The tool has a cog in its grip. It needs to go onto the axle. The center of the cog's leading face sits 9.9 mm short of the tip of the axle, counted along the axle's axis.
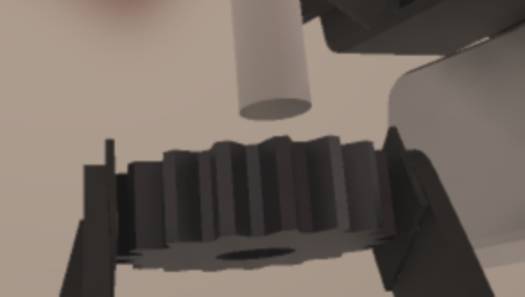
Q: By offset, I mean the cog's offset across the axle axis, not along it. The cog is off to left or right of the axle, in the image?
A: Left

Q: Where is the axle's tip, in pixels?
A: [275, 110]

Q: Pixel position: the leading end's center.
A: [249, 174]

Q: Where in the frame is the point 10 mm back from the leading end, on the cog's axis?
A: [254, 240]

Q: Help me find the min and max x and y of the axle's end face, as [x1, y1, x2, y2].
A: [239, 98, 311, 120]

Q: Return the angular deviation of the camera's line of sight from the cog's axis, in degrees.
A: 77 deg

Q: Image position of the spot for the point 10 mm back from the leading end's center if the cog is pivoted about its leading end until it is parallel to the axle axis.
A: [253, 240]

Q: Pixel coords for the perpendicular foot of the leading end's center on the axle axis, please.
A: [280, 172]

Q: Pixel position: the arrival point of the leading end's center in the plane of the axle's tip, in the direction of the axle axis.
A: [245, 110]
